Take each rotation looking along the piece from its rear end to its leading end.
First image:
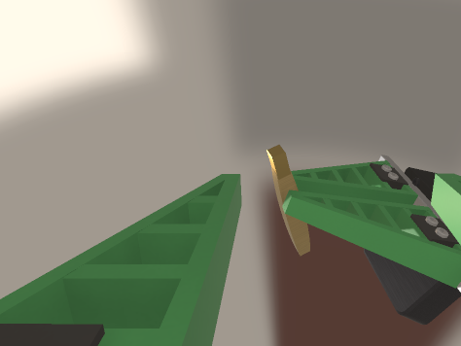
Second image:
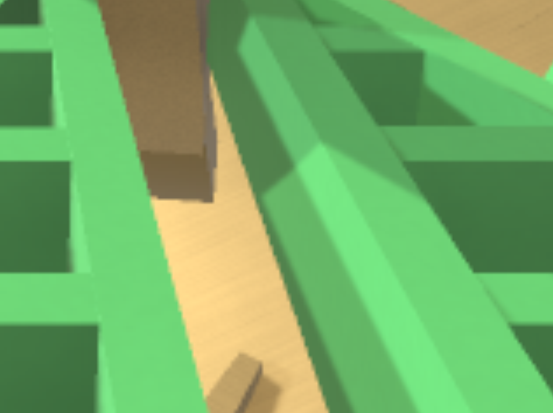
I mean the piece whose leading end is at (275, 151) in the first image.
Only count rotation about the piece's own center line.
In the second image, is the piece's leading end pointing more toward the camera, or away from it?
Away
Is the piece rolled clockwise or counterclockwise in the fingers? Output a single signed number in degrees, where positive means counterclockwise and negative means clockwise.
-10.4
